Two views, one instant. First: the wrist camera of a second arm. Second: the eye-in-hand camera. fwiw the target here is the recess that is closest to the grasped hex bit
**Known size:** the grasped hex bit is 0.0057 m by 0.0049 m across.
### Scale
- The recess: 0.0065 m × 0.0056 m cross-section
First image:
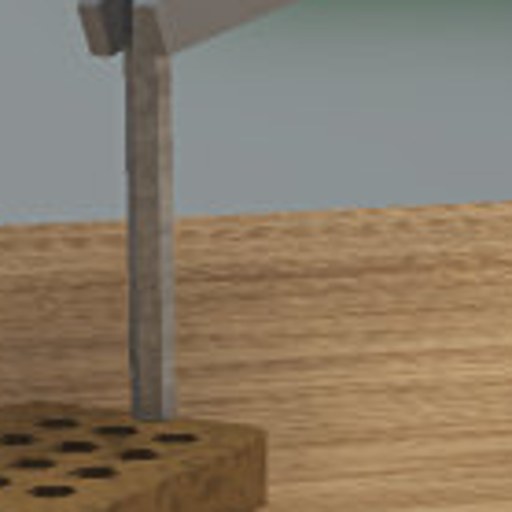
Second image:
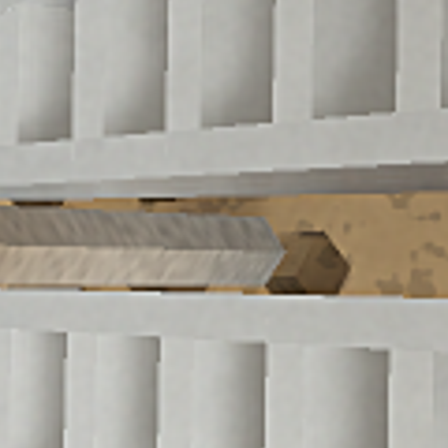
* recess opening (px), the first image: [175, 438]
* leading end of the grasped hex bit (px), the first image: [153, 418]
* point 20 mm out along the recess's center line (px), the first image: [172, 279]
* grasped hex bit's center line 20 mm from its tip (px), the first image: [150, 258]
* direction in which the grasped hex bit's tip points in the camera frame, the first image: [0.03, 0.98, 0.17]
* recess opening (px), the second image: [303, 271]
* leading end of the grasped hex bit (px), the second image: [246, 251]
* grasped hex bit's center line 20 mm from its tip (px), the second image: [109, 248]
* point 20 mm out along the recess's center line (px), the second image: [178, 264]
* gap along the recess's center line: 2.9 mm
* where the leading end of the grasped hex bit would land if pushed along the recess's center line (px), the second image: [263, 252]
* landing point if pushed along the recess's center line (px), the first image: [154, 441]
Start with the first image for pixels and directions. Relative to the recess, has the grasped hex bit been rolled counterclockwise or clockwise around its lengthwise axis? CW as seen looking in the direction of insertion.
clockwise
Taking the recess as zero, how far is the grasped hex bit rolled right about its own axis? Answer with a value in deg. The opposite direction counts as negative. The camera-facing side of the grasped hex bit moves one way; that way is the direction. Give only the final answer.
-5
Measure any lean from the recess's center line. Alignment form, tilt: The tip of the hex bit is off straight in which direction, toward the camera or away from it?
The tip is off straight by 2° away from the camera.
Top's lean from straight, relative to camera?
2° toward the camera.
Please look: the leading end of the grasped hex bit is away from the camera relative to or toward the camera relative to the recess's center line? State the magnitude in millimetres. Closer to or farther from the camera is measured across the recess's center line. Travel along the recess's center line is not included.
1.5 mm toward
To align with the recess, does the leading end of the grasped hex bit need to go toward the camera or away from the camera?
away
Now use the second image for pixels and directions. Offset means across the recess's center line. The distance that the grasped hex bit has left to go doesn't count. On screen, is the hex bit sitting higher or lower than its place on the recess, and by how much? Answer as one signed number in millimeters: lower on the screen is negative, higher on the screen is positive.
+1.2 mm
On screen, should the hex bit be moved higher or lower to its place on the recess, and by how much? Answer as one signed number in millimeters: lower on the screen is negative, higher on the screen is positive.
-1.2 mm
